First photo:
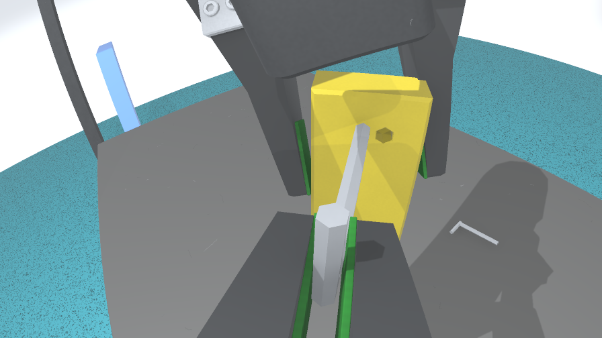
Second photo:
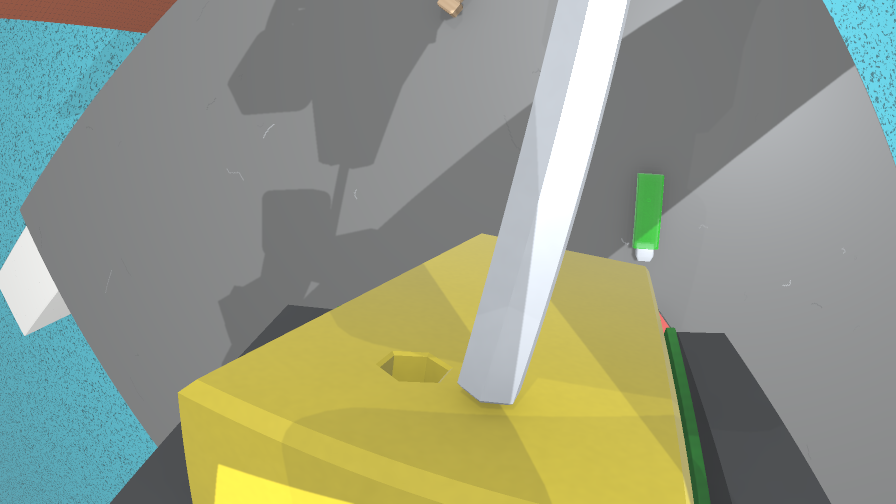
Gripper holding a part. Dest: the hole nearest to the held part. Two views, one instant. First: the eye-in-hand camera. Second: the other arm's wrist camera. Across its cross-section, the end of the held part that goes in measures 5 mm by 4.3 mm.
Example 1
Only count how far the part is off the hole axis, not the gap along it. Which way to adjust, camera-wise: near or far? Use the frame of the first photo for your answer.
Far.
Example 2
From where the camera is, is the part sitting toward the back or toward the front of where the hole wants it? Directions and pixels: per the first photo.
front
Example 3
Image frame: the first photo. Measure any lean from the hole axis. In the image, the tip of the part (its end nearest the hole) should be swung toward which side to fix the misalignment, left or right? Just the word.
left
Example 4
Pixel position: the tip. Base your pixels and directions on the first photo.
(362, 129)
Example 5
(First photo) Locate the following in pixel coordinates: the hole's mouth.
(384, 136)
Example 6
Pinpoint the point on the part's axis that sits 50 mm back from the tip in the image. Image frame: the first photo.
(331, 264)
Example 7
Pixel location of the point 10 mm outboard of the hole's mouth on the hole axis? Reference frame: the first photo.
(385, 154)
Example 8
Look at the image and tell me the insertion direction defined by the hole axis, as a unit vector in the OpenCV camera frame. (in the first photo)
[0.15, -0.61, 0.78]
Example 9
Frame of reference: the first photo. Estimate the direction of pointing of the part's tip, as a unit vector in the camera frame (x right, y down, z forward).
[0.25, -0.60, 0.76]
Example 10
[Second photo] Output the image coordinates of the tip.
(488, 390)
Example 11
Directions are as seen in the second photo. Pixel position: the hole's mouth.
(414, 366)
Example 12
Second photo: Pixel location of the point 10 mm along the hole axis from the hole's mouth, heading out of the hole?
(429, 248)
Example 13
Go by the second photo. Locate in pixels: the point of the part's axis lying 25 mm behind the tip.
(583, 50)
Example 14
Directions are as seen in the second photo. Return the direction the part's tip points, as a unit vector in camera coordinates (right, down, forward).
[-0.24, 0.94, 0.24]
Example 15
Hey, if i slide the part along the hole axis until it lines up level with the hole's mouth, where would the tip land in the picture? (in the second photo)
(486, 399)
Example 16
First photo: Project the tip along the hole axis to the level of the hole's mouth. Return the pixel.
(362, 128)
